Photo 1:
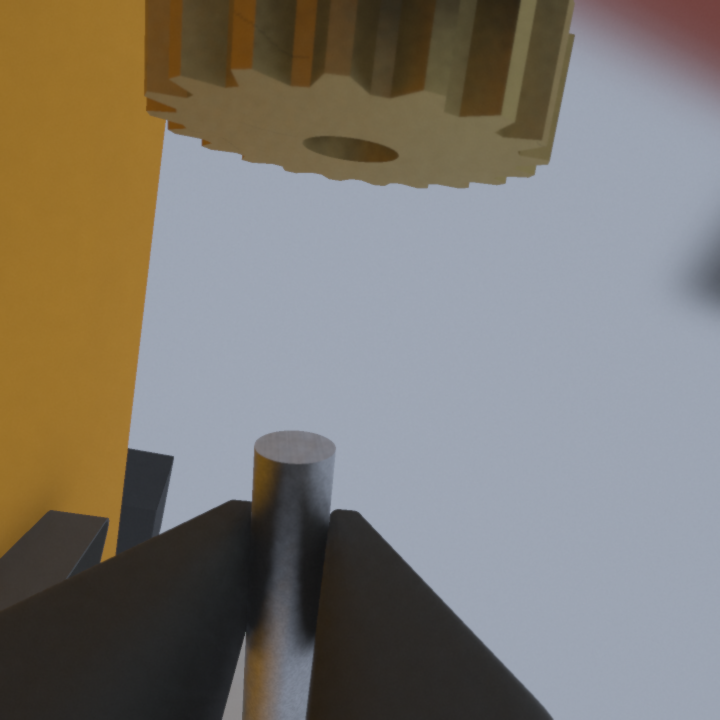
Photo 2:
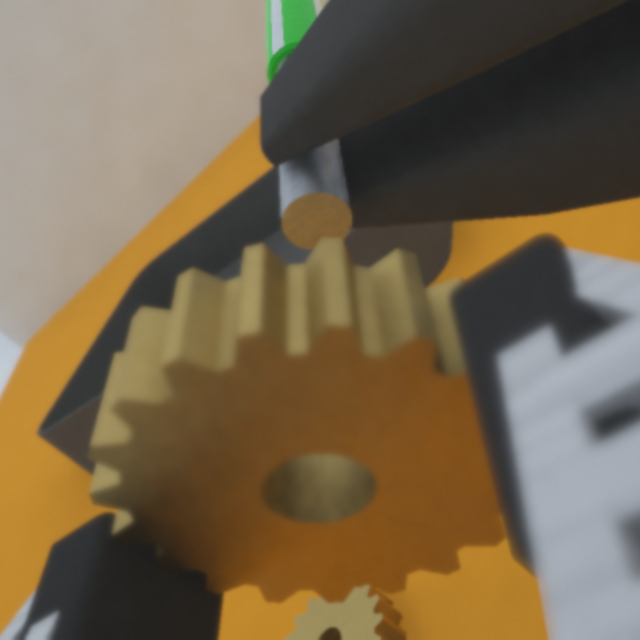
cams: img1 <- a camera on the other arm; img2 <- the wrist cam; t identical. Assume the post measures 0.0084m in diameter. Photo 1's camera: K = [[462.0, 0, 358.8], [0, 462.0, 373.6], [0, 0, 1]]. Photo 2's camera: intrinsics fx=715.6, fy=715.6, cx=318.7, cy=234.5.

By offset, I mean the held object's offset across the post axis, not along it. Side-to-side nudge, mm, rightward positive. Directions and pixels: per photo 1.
-3.1 mm
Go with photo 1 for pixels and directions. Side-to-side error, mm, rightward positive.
3.1 mm
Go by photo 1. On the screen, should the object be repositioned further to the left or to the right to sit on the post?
It should be repositioned further to the left.
